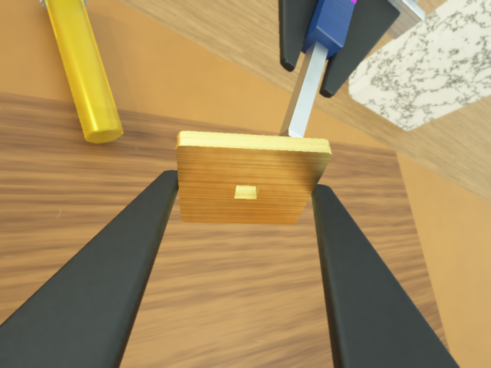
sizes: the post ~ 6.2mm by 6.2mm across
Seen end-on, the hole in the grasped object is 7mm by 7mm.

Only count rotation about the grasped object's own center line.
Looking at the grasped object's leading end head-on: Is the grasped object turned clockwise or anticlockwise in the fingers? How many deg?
4° anticlockwise
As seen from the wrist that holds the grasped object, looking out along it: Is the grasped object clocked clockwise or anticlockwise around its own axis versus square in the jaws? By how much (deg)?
4° clockwise
